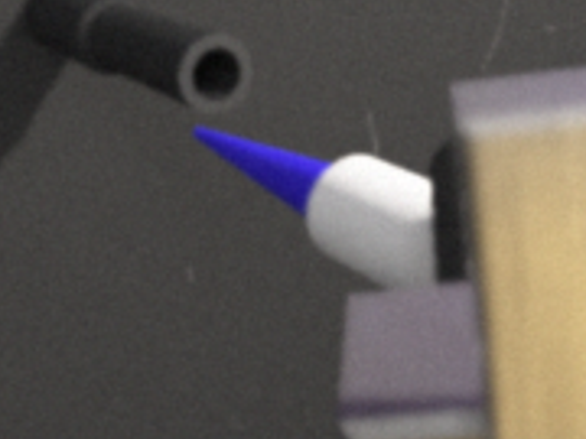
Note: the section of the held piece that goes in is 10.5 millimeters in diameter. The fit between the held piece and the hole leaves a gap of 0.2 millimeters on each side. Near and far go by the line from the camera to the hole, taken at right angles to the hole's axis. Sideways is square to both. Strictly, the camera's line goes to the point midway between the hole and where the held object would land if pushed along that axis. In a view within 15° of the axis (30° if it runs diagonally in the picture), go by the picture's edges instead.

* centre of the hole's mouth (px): [216, 74]
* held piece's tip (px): [197, 132]
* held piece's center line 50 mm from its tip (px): [338, 200]
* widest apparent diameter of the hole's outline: 55 px
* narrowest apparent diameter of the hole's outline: 48 px
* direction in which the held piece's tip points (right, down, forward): [-0.55, -0.19, 0.82]
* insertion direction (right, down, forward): [-0.55, -0.20, 0.81]
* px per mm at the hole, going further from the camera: 4.4
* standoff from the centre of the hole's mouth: 8 mm
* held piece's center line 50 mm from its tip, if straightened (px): [338, 203]
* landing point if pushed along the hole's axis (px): [180, 124]

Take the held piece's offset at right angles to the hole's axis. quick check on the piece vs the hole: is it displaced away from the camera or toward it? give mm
toward the camera, 3 mm

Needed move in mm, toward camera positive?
-3 mm

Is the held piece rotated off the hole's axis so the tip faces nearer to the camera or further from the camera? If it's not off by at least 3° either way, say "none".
none

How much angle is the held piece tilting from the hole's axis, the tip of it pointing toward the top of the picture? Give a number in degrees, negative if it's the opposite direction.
0
